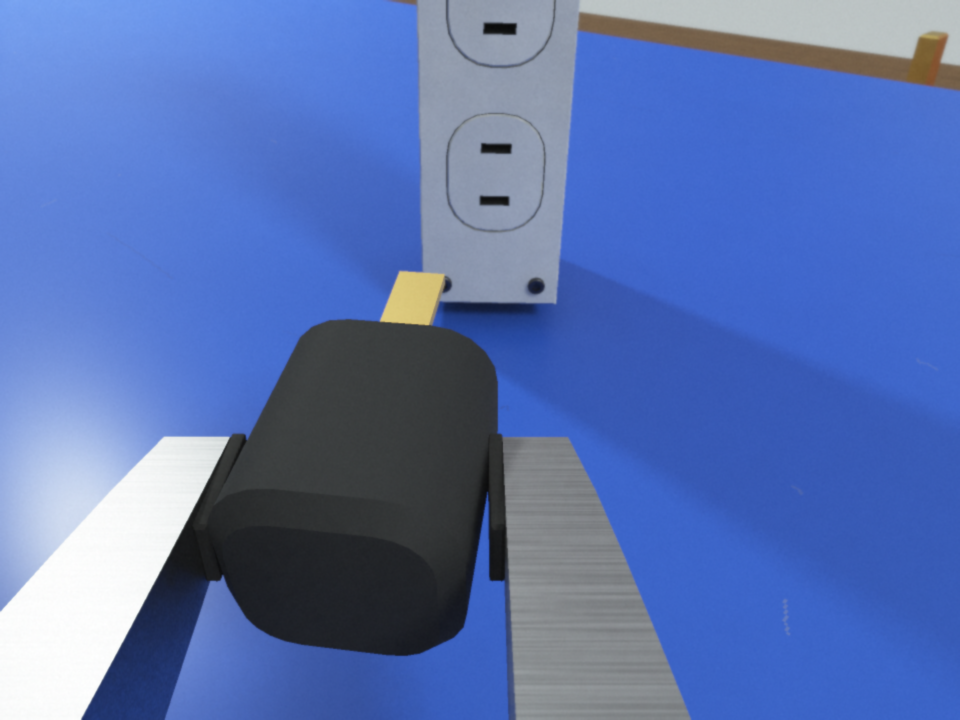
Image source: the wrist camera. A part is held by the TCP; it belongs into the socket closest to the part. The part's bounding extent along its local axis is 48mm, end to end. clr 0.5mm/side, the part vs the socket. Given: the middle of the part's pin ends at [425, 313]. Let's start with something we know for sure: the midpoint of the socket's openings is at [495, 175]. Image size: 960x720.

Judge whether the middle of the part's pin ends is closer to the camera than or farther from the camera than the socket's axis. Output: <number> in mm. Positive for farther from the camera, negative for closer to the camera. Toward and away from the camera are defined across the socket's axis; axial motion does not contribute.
-6.7
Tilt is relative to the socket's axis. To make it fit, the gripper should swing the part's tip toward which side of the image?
Left
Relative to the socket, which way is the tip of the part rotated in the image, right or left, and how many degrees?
Right, 7 degrees
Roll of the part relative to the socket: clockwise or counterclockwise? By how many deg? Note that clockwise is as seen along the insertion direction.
counterclockwise, 1 deg
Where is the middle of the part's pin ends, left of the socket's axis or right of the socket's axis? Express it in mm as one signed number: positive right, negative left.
-11.8
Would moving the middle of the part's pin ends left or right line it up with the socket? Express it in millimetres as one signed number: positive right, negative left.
11.8
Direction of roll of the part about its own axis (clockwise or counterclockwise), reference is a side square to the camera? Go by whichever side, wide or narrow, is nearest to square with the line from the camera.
counterclockwise
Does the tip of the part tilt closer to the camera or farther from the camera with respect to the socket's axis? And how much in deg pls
closer, 8 deg
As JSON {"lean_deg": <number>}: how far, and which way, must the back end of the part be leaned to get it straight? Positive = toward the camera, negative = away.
{"lean_deg": 8}
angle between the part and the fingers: 11 deg
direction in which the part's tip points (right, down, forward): [0.13, -0.62, 0.77]
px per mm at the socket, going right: 4.2
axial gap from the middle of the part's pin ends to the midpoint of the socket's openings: 82.4 mm
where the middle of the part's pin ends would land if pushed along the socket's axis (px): [446, 145]
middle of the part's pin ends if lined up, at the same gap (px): [504, 355]
